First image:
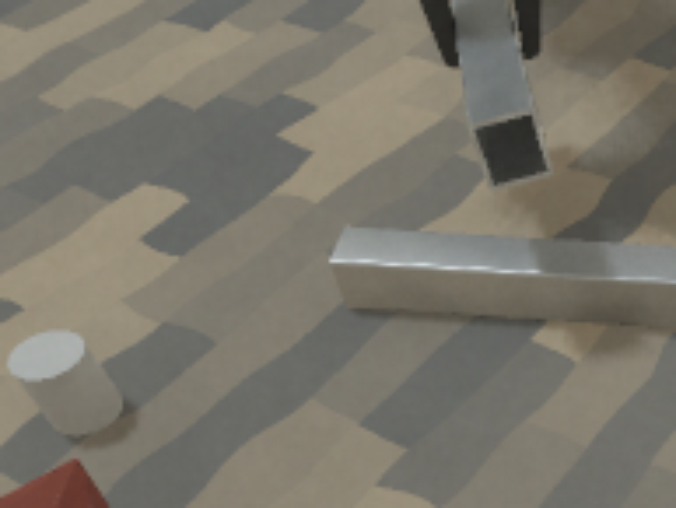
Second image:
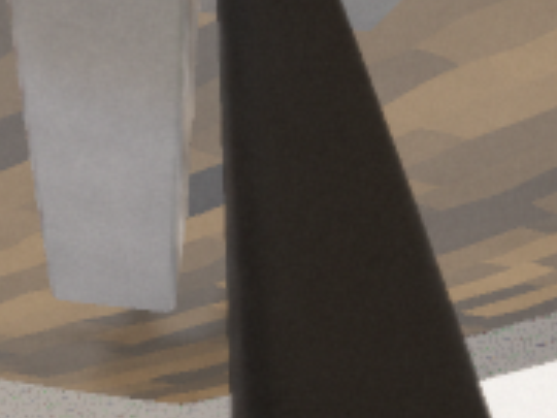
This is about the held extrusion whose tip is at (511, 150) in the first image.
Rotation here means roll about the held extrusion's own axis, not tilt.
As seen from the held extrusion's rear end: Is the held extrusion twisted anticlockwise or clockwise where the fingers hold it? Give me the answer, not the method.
Clockwise

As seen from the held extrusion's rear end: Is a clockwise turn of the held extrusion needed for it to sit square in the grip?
No
